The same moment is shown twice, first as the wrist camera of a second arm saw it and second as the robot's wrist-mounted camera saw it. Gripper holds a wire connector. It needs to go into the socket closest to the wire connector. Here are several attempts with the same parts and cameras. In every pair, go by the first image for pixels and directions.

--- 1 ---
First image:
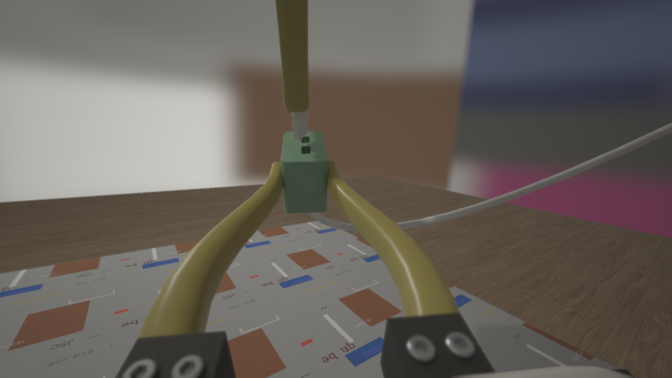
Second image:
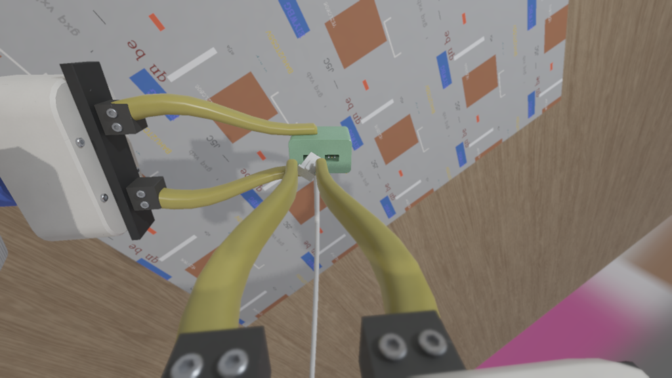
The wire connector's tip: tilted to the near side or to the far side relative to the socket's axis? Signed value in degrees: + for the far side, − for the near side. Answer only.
+14
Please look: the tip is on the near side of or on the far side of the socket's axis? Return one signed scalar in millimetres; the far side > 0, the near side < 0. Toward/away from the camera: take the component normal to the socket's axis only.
+3.7
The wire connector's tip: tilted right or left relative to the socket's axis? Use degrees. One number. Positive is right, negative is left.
-1
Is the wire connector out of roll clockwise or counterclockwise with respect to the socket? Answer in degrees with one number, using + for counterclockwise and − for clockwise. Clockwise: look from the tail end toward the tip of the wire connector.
-29

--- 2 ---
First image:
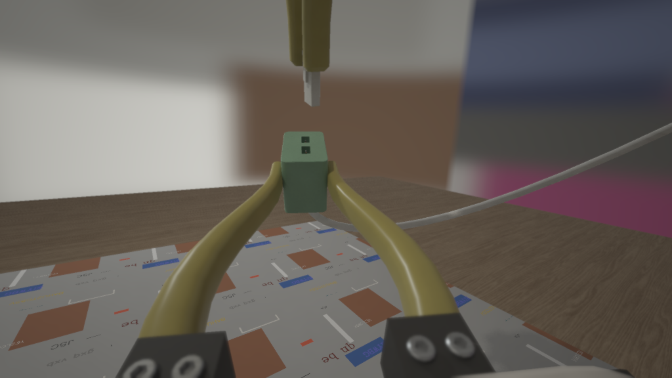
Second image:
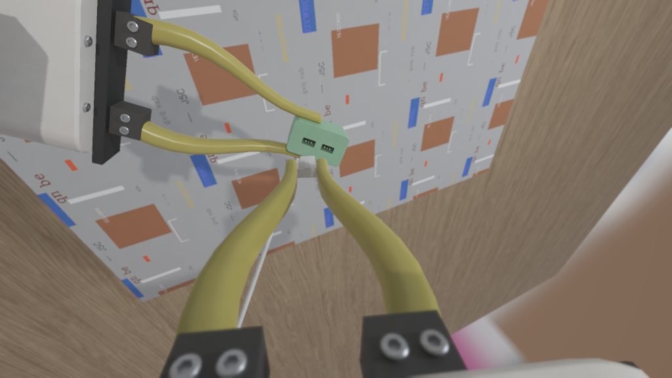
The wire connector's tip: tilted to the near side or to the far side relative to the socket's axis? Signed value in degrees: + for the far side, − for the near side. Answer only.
+2
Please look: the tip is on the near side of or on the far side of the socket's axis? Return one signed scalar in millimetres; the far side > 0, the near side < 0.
0.0
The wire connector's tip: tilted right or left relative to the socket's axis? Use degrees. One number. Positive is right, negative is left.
0
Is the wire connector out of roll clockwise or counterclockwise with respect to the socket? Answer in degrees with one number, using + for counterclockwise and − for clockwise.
+21
